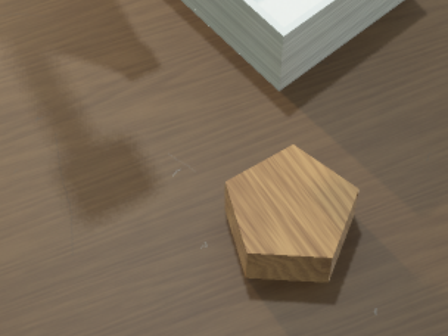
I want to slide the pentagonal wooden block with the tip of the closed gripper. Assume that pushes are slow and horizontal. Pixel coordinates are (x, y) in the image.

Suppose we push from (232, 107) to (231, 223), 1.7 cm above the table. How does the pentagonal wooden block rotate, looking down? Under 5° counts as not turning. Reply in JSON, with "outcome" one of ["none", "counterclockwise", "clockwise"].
{"outcome": "counterclockwise"}
